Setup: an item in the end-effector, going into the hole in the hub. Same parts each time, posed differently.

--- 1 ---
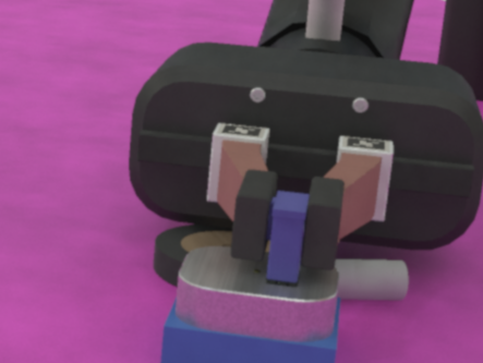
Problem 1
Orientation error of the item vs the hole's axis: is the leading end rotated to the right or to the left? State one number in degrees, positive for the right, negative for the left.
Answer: 0
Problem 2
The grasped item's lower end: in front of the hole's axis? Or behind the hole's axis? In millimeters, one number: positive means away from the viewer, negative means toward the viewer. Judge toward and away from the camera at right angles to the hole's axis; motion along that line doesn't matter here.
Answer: 0.0
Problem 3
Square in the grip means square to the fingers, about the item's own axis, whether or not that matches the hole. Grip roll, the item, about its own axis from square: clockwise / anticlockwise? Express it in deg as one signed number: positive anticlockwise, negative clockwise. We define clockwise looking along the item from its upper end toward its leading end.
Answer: 0
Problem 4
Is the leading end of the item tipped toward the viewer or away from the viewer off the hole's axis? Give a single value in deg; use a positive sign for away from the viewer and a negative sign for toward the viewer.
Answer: 0
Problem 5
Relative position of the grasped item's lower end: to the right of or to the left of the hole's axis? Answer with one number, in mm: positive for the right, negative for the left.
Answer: 0.0
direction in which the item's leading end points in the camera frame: [-0.06, 0.95, 0.30]

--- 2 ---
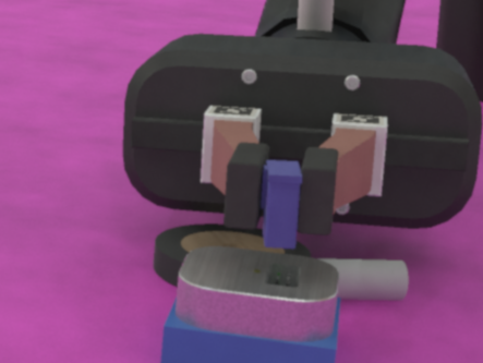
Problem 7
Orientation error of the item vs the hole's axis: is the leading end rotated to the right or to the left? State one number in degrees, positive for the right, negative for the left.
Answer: +2
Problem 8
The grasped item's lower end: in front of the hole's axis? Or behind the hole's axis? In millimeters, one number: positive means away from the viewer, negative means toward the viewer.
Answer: -1.0
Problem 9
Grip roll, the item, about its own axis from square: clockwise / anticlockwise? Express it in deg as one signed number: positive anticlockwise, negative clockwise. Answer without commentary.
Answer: +6
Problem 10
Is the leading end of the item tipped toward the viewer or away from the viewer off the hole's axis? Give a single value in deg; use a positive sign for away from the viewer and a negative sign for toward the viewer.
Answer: -2
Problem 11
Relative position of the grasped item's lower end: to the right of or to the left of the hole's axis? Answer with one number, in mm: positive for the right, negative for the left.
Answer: -2.4
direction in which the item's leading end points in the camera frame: [-0.03, 0.97, 0.26]

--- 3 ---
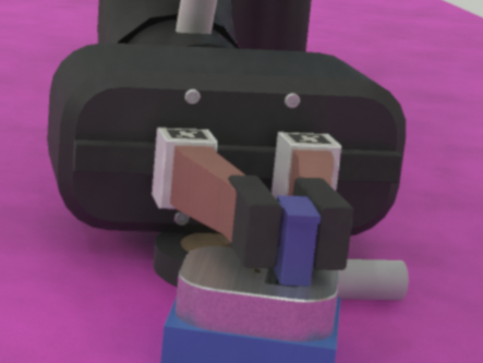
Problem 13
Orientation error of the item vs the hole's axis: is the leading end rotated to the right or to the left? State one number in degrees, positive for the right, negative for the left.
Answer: 0
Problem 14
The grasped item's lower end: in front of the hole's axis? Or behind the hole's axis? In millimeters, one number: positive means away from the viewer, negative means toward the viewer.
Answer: -0.1
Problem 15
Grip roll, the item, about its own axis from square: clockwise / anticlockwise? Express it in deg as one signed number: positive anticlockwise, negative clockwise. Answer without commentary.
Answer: -5
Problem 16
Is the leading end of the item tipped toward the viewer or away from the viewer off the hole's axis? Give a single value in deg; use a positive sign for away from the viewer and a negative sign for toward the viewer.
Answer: 0
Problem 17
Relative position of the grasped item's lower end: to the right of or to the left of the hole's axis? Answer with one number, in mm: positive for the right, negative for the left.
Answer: +2.0
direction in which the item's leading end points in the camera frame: [-0.06, 0.95, 0.30]

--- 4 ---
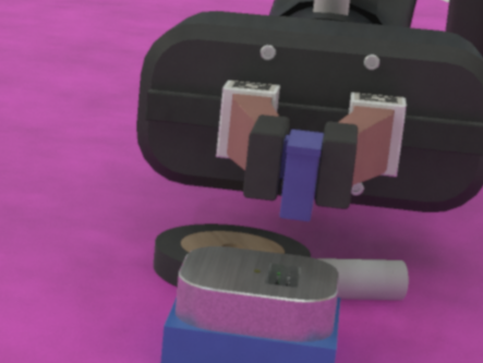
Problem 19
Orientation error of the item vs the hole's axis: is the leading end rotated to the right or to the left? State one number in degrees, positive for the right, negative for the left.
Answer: -1
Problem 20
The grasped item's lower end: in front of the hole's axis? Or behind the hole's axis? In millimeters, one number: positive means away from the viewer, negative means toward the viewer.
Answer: -0.7
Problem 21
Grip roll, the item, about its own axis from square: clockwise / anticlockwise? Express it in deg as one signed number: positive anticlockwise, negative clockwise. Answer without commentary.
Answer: 0
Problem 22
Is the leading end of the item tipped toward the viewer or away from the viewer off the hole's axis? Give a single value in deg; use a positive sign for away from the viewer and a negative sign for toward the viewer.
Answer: +1
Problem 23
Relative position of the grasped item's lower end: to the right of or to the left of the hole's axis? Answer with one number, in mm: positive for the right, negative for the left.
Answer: +1.7
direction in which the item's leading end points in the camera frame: [-0.07, 0.95, 0.31]

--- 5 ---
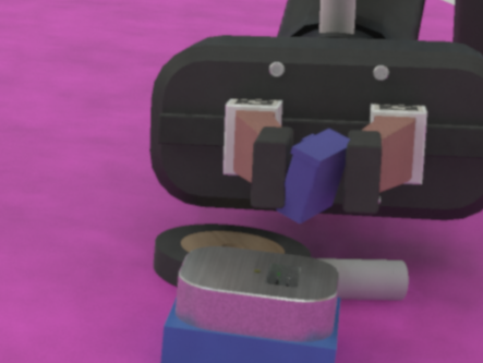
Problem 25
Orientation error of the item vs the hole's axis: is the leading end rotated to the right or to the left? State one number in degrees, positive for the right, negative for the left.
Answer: -10
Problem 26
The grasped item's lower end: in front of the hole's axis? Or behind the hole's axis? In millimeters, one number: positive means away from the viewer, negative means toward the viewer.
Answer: +2.3
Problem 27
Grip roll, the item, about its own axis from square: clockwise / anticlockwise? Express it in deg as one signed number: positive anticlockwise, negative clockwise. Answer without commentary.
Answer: -28
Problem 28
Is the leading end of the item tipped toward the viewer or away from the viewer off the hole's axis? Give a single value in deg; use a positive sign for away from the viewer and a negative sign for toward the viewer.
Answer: +13
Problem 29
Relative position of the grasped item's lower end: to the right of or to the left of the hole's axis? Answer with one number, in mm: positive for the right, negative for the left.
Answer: +3.7
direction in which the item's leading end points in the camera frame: [-0.18, 0.83, 0.52]

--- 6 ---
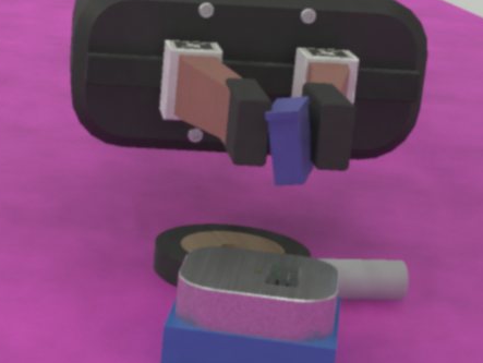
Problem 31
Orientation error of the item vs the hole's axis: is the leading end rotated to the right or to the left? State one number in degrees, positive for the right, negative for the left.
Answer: +11
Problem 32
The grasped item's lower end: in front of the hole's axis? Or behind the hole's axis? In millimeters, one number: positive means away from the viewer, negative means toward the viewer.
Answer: +2.8
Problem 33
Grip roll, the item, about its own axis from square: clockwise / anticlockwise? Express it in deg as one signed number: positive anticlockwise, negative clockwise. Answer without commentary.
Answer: -19
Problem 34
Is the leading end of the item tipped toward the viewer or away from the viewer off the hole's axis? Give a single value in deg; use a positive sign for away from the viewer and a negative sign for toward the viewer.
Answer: 0
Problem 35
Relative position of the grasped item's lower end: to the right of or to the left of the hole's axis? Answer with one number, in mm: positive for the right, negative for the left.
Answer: 0.0
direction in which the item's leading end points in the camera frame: [0.14, 0.96, 0.26]

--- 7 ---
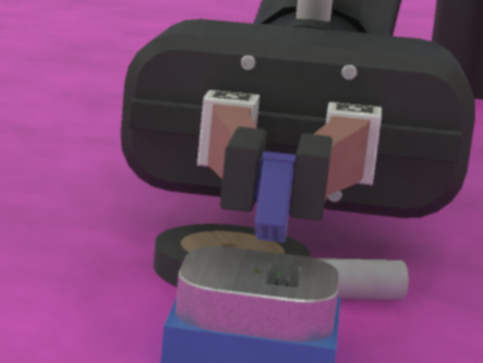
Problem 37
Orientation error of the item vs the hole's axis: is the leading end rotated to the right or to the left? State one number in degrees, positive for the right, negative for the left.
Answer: -1
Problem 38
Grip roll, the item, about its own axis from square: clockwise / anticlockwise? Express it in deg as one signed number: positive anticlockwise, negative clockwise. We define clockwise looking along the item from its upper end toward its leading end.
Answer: 0
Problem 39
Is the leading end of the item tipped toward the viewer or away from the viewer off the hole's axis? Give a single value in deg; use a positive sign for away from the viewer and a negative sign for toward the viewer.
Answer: -32
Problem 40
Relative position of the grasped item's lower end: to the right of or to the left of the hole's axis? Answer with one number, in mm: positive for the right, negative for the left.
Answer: -4.9
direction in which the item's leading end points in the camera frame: [-0.16, 0.96, -0.24]
